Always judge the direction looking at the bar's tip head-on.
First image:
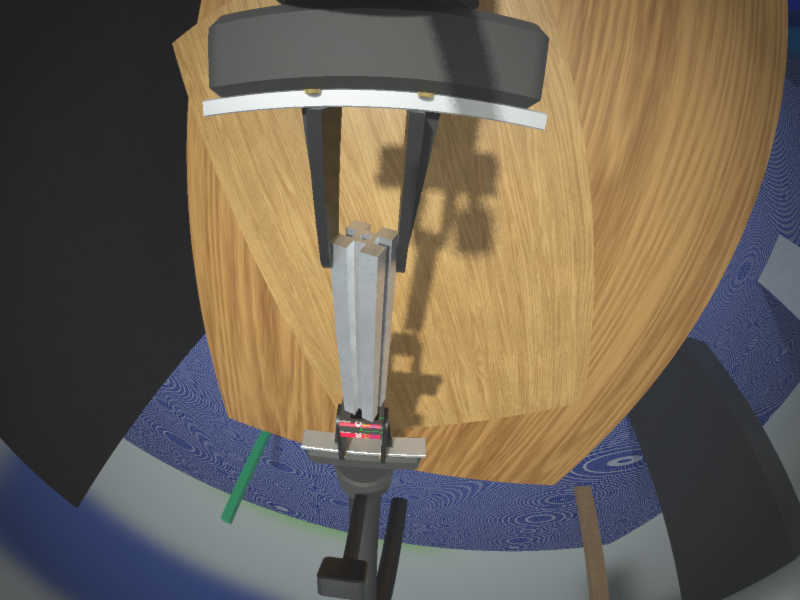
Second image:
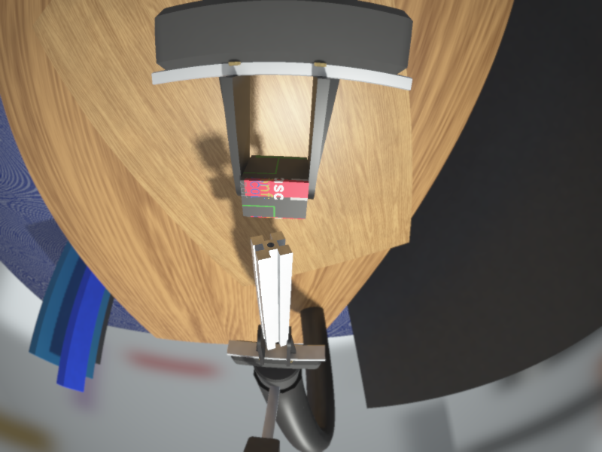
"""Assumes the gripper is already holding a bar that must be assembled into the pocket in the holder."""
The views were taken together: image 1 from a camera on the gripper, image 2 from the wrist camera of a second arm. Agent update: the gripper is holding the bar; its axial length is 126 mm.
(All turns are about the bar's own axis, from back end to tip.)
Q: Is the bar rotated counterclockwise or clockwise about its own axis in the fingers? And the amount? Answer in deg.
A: Counterclockwise, 22 degrees

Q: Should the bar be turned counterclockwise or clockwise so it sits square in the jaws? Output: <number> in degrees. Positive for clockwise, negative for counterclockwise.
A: 22
